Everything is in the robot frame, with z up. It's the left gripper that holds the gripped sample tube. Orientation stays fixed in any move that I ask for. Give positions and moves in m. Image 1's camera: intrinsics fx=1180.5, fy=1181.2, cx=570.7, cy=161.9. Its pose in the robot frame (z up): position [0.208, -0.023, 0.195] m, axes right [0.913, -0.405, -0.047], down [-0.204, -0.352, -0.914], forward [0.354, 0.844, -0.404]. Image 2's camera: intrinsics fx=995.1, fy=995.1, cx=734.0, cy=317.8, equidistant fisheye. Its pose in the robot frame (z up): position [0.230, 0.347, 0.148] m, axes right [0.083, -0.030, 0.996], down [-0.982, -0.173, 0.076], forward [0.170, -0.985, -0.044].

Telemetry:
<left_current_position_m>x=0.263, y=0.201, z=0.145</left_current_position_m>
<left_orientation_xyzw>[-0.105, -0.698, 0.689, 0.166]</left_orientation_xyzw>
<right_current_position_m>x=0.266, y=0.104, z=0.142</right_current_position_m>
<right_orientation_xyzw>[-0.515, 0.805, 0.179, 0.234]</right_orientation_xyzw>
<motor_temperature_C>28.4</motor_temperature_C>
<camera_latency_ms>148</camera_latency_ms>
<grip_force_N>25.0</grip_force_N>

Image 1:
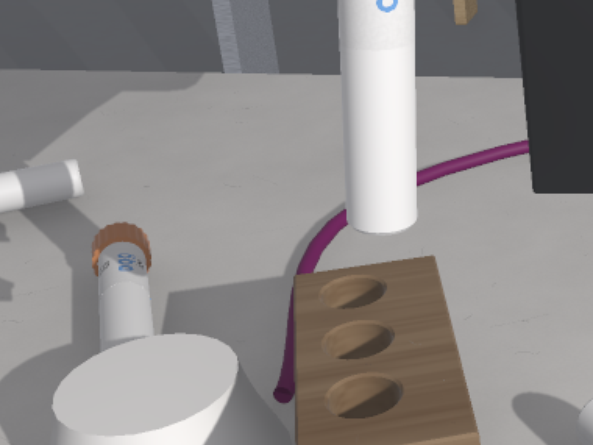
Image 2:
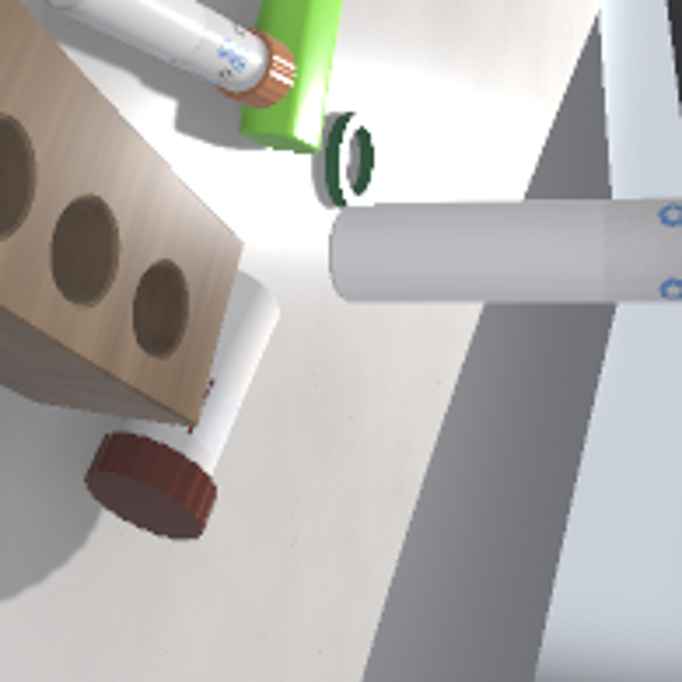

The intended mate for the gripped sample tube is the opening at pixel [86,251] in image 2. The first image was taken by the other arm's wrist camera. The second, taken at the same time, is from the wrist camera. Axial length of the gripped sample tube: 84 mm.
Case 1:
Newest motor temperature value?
28.4 C
